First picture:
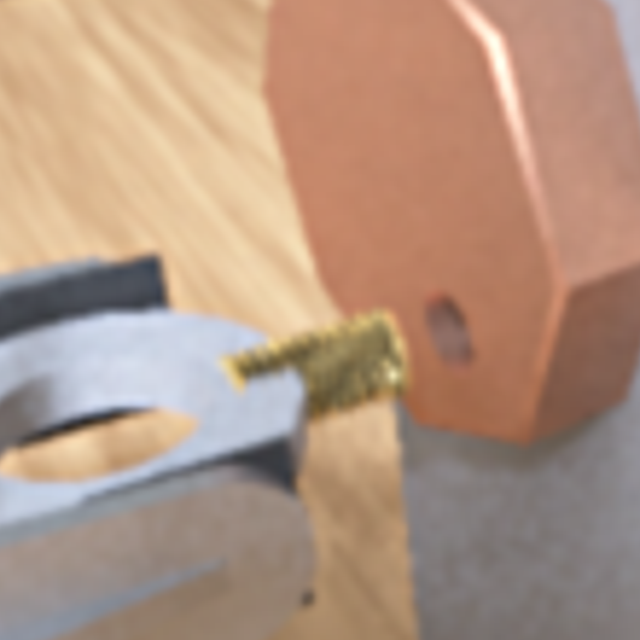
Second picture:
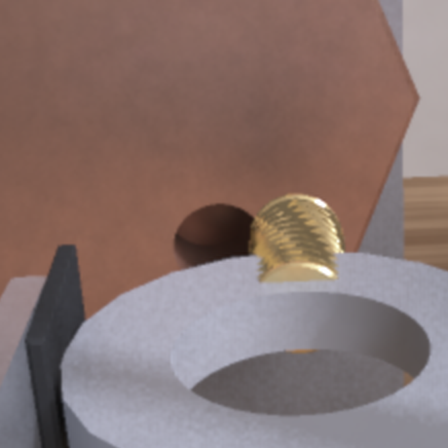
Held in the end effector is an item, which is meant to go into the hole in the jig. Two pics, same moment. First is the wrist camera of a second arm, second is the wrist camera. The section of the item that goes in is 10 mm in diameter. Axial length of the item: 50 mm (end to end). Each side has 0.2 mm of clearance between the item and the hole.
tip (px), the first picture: [393, 352]
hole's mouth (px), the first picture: [448, 332]
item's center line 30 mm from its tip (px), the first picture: [104, 440]
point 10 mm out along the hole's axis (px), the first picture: [370, 362]
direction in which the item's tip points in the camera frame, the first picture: [0.86, -0.24, 0.46]
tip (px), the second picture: [296, 235]
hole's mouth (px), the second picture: [219, 246]
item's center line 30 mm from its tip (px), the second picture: [302, 375]
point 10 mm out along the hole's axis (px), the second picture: [228, 282]
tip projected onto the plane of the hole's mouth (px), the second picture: [282, 198]
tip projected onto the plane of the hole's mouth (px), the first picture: [480, 318]

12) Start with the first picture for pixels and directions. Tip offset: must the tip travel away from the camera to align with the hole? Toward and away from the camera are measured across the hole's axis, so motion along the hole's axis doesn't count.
yes

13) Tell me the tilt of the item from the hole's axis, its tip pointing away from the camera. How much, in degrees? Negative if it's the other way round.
-7

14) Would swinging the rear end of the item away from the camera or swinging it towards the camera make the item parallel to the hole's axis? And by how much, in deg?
towards, 7°

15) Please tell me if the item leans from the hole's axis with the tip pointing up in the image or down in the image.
down
